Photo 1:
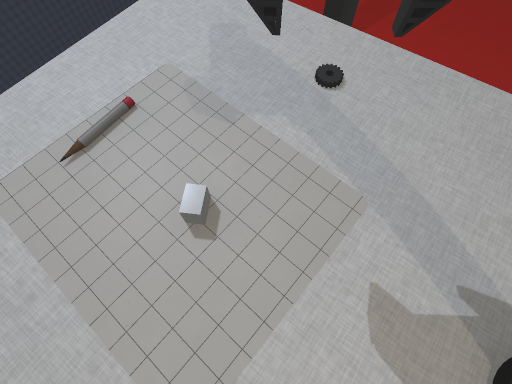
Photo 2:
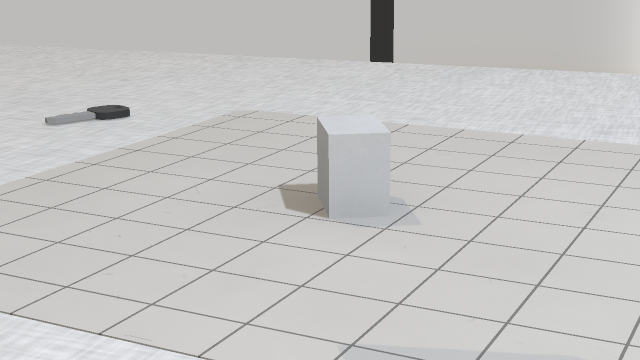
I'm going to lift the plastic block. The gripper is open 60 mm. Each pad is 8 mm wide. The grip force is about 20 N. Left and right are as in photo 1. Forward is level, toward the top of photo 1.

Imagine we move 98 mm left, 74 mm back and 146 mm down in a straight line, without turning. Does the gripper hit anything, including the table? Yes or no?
No
